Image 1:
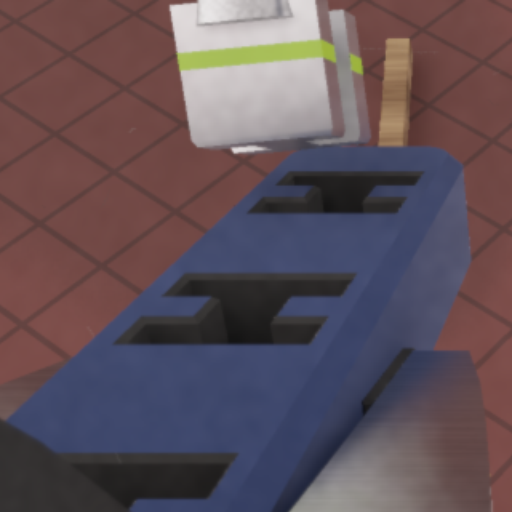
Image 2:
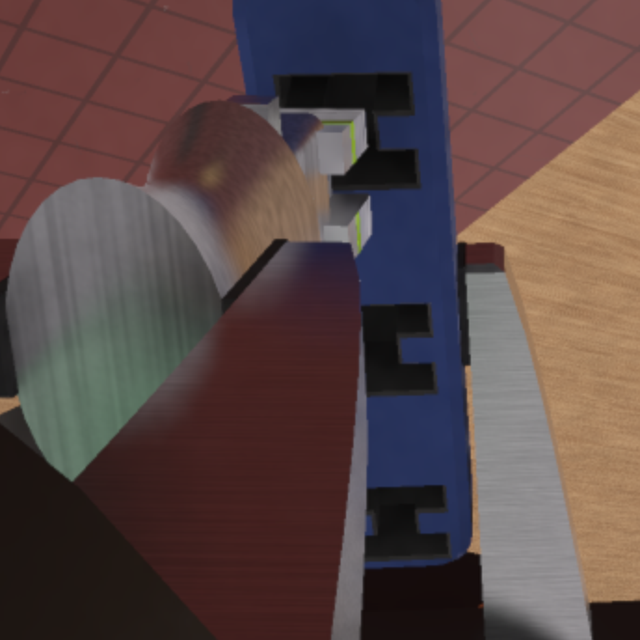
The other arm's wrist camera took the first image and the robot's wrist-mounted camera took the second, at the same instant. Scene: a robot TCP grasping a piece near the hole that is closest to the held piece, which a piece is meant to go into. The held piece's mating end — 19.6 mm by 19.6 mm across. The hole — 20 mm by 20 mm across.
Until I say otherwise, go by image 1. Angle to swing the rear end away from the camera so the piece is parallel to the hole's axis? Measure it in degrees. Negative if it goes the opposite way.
-19
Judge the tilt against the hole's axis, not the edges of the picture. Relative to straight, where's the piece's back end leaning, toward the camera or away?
It's leaning away from the camera.
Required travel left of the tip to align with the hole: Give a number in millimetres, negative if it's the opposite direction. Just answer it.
-6.5
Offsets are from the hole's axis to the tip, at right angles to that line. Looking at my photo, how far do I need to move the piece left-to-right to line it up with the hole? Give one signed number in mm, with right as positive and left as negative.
+6.5 mm
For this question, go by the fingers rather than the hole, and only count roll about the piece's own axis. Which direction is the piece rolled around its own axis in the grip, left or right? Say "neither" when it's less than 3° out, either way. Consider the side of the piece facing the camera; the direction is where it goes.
neither
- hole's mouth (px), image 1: (340, 190)
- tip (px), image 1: (287, 145)
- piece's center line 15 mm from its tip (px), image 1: (271, 37)
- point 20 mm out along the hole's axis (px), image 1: (320, 52)
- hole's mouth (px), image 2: (349, 133)
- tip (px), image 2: (307, 169)
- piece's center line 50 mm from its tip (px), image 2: (214, 264)
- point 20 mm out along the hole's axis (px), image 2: (339, 201)
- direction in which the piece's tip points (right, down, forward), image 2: [0.02, -0.35, 0.94]
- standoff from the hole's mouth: 7.4 mm
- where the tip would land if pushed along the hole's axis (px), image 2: (311, 145)
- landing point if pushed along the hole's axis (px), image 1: (295, 195)
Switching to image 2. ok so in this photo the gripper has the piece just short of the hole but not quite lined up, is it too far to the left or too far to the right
too far to the left
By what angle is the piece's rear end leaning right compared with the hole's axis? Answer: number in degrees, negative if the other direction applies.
-10
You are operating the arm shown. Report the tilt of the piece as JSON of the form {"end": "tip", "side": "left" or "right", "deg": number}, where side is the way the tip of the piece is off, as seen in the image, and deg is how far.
{"end": "tip", "side": "right", "deg": 10}
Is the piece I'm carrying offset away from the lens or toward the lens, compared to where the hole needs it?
It's offset away from the lens.
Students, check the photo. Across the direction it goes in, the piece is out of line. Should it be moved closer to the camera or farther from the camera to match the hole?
Closer
